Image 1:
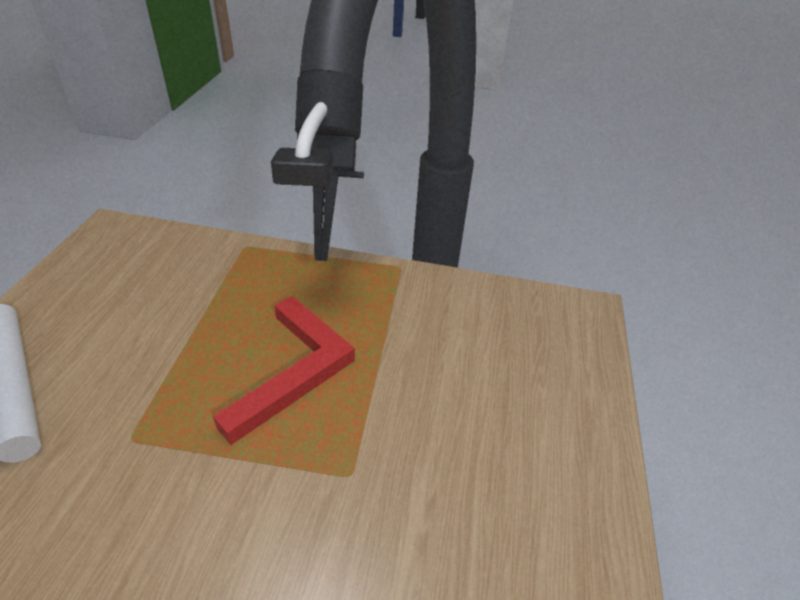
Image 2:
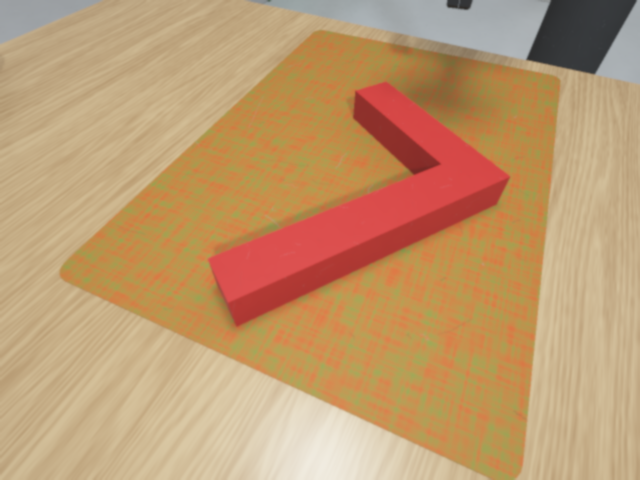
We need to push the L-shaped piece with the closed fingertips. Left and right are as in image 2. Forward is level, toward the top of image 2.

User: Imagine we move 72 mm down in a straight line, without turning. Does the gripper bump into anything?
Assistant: Yes.
